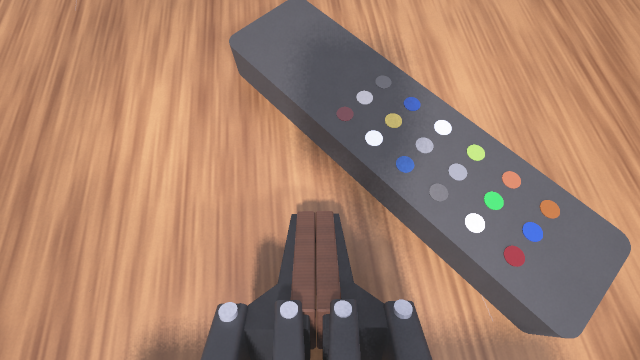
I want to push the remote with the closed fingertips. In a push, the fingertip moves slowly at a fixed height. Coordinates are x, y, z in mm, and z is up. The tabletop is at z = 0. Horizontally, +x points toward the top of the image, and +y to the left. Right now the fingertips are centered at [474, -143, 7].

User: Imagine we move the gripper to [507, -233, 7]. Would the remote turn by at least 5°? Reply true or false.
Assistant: true
